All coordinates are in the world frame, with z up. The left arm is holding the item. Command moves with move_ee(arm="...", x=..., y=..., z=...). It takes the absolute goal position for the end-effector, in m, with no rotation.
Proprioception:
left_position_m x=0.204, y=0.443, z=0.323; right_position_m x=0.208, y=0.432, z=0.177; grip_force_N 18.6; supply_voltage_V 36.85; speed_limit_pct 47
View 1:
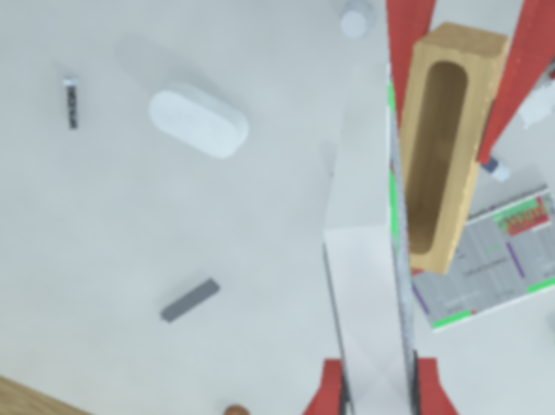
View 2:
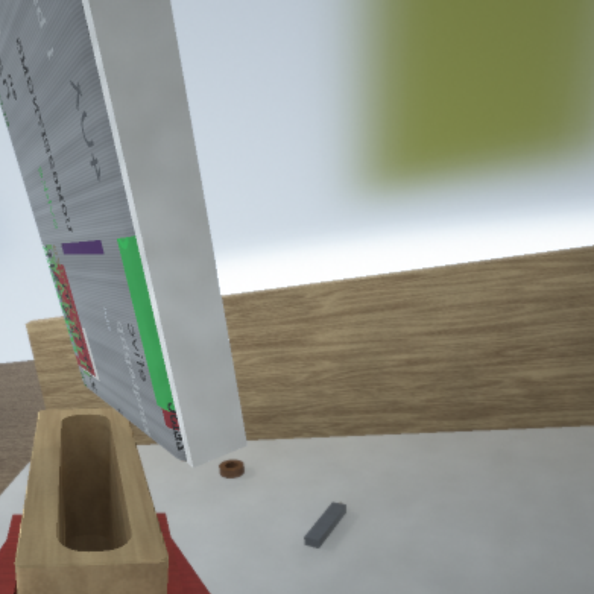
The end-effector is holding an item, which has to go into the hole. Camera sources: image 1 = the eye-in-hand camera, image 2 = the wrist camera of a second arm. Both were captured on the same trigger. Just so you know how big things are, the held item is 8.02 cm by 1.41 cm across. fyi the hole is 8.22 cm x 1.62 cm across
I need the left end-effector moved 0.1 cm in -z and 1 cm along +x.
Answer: move_ee(arm="left", x=0.214, y=0.443, z=0.322)
